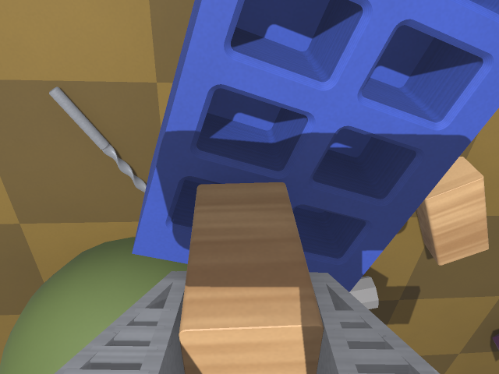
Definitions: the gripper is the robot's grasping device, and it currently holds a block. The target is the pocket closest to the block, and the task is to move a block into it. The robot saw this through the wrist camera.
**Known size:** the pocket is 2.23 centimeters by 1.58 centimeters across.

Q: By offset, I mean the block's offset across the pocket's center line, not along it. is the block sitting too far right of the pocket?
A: yes
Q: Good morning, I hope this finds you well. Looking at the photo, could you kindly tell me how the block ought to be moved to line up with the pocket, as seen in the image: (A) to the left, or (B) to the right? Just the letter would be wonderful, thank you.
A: A
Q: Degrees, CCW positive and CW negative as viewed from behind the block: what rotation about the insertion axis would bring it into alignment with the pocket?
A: -21°
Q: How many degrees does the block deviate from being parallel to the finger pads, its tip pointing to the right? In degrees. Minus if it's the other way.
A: -3
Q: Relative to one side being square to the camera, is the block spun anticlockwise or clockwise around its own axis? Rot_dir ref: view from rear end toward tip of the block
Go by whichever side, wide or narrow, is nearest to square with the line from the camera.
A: clockwise
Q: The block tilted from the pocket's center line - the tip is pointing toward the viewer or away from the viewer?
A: away
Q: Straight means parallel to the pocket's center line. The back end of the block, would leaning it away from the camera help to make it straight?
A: Yes
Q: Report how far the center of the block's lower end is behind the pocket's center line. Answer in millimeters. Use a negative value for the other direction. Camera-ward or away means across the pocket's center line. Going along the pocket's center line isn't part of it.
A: -3
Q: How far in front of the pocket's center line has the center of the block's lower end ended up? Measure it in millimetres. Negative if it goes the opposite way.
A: 3
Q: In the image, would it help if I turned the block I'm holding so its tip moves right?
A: No
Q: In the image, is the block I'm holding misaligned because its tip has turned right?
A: Yes
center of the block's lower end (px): (241, 208)
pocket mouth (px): (219, 213)
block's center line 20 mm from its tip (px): (245, 263)
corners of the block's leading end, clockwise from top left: (196, 184), (286, 181), (283, 231), (200, 233)
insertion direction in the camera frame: [-0.08, -0.60, 0.79]
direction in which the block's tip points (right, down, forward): [-0.04, -0.53, 0.85]
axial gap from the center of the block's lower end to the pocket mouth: 2 mm
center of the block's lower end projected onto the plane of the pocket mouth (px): (241, 203)
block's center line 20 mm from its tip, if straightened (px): (249, 269)
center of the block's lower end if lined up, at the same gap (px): (219, 218)
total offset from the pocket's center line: 6 mm
